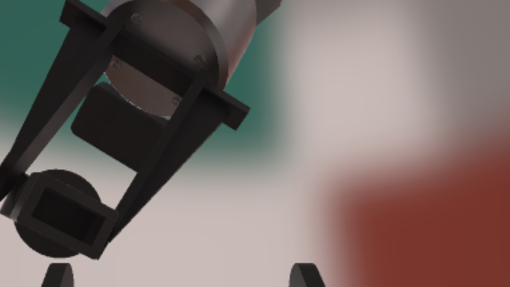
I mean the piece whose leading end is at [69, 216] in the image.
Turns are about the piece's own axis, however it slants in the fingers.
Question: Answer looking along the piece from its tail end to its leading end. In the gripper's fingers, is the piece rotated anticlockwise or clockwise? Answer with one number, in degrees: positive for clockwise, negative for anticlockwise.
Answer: +4
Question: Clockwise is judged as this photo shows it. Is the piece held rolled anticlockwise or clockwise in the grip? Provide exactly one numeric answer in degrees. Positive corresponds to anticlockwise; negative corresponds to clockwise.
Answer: +4
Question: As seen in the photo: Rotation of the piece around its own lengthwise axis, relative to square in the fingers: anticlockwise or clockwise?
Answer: anticlockwise
